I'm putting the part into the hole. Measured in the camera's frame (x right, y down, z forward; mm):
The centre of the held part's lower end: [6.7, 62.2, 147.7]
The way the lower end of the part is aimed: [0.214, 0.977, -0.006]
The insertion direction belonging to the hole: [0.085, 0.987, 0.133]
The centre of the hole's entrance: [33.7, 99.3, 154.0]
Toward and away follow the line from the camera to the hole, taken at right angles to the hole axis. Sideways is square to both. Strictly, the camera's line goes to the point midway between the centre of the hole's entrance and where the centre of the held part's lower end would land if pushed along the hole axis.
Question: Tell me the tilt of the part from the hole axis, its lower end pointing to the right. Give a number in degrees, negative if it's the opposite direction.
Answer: 8

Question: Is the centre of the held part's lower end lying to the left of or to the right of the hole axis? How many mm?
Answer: 23 mm left

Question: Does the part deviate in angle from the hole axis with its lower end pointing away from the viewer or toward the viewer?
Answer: Toward

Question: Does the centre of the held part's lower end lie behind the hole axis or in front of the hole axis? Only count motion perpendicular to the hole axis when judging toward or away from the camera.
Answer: In front
